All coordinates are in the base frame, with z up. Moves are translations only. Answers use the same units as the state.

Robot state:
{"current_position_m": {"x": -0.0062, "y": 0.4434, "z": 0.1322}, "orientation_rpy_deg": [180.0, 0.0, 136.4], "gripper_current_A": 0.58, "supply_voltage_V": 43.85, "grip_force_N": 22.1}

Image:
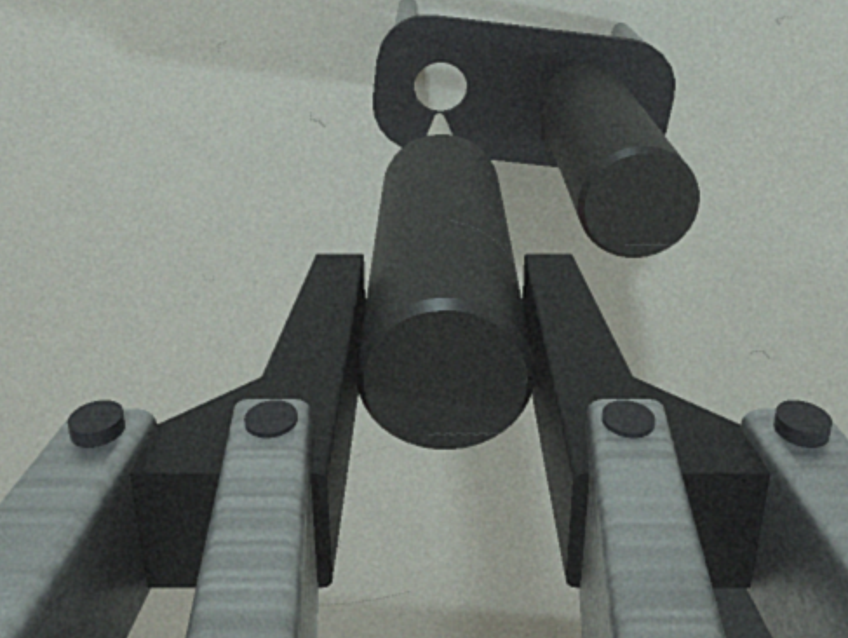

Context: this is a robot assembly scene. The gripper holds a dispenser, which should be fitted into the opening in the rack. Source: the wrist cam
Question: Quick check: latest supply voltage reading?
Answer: 43.85 V

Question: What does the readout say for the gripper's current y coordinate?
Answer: 0.4434
